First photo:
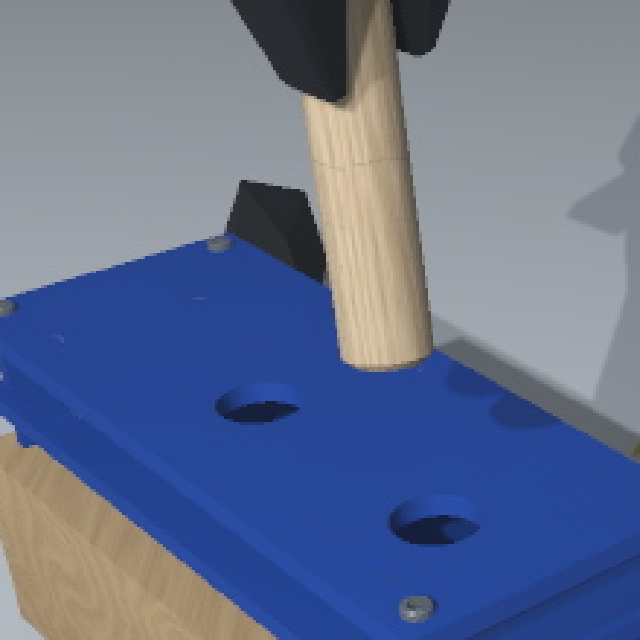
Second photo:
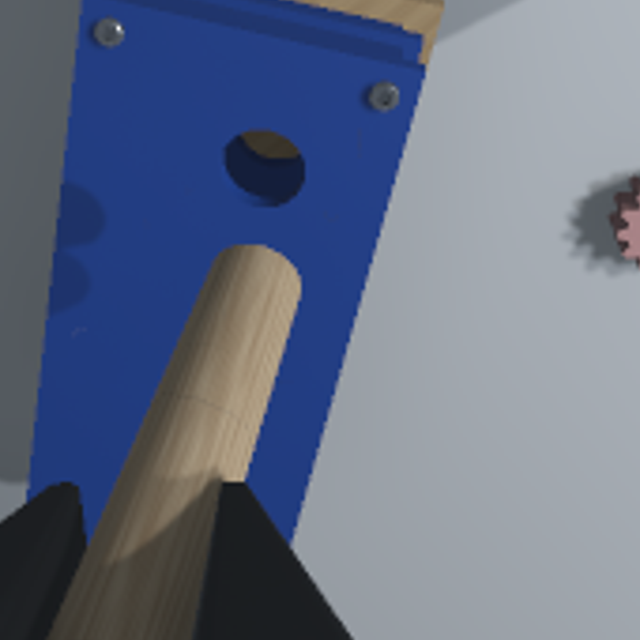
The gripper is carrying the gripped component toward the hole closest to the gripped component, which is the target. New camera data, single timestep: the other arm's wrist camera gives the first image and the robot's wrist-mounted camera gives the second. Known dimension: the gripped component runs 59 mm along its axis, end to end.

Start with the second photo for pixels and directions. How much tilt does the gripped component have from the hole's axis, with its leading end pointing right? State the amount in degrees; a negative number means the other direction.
3
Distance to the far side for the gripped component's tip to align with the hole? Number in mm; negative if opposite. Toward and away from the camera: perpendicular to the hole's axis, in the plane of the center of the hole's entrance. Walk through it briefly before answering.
The second photo: leading end at (258, 274), hole at (262, 169)
The first photo: leading end at (389, 360), hole at (436, 519)
Let g be the gap along the axis, d the offset away from the second photo's camera, and s the offset to the right in the second photo
s ≈ 4.1 mm
In the second photo it looks 14.7 mm out along the axis: 0.46 g + 0.89 d - 0.03 s = 14.7
In the first photo it looks 23.6 mm out along the axis: 0.85 g + 0.46 d - 0.26 s = 23.6
Solving: g = 27.8 mm, d = 2.3 mm
Final answer: -2.3
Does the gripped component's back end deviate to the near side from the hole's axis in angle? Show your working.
Leading end at (258, 274)
50 mm back along its center line: (135, 604)
If it were straight, that would be at (179, 562)
The difference has a component of 61.9 px to the far side
At about 7.14 px/mm, that's 61.9 / 7.14 = 8.7 mm
Its back end leans asin(8.7 / 50) = 10° that way, so its leading end points to the near side
Final answer: No
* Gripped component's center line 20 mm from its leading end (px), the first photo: (370, 223)
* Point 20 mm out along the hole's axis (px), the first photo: (425, 406)
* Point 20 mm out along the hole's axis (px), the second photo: (243, 226)
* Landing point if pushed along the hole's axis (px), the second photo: (281, 186)
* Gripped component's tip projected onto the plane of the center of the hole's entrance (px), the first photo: (406, 522)
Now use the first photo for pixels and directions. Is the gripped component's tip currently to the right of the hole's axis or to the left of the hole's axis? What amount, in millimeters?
Left, 4.7 mm
